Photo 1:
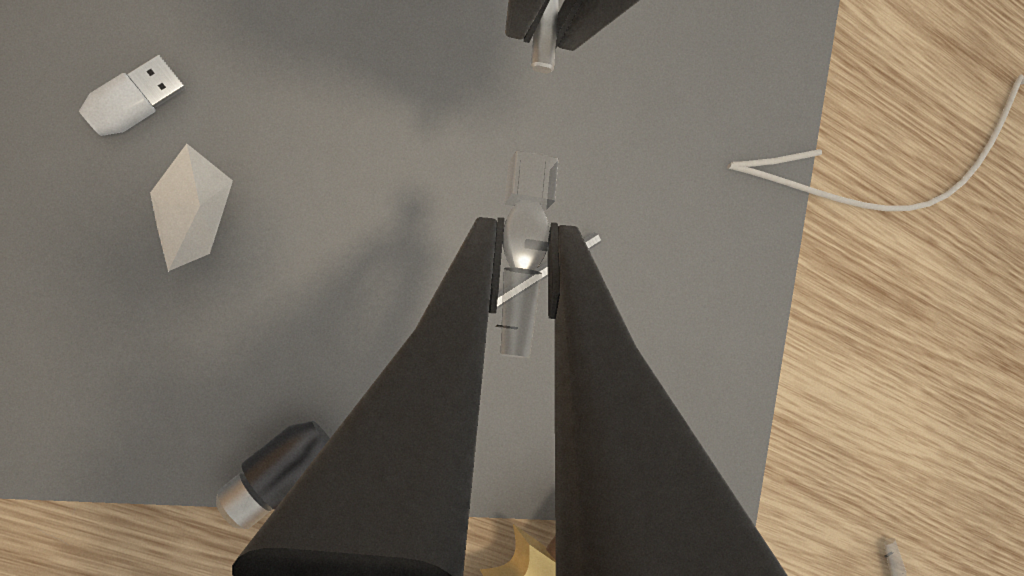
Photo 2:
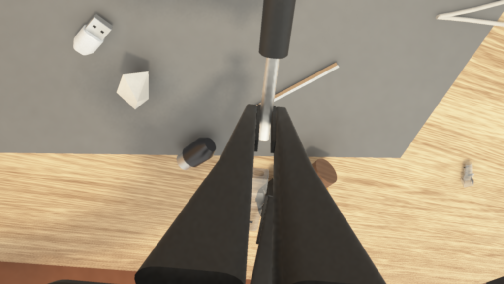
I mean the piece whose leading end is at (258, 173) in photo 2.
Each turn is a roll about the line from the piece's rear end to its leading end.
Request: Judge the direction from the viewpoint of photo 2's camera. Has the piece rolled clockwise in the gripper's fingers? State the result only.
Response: no
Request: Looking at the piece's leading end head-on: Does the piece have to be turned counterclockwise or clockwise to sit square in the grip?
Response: clockwise
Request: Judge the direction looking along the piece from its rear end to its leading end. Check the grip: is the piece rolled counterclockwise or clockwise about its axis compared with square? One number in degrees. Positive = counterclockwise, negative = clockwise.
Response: -10
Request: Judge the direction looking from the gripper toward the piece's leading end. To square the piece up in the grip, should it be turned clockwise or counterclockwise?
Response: counterclockwise
